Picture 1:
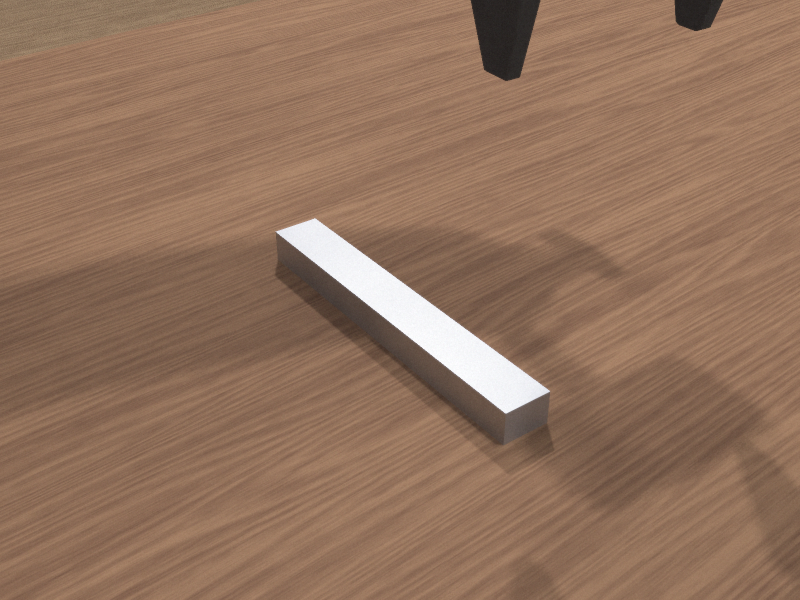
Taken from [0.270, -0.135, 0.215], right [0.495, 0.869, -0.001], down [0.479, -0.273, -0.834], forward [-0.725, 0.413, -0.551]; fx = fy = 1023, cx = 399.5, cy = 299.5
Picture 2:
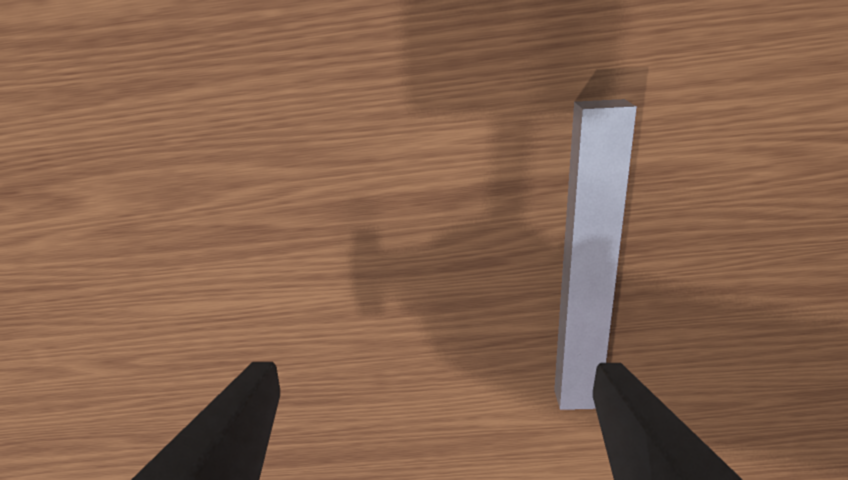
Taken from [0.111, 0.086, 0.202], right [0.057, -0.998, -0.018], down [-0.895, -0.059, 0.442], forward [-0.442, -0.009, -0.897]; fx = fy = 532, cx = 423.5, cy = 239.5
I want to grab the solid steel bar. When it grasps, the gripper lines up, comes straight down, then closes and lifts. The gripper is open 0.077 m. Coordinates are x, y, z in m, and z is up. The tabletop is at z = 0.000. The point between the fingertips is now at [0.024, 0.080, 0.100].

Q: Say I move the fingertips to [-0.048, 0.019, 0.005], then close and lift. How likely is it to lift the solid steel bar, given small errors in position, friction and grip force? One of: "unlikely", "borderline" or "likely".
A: likely

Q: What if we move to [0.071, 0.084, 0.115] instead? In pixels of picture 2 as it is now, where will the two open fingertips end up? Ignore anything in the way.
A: [215, 227] and [645, 226]

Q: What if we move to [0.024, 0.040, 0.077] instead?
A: [438, 329] and [710, 330]

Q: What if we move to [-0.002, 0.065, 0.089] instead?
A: [347, 426] and [618, 427]

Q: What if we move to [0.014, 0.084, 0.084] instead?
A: [283, 363] and [558, 364]

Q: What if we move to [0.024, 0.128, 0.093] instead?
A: [101, 347] and [400, 347]

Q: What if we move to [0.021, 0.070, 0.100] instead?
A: [320, 388] and [634, 390]

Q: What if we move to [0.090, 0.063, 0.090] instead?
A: [353, 101] and [729, 98]
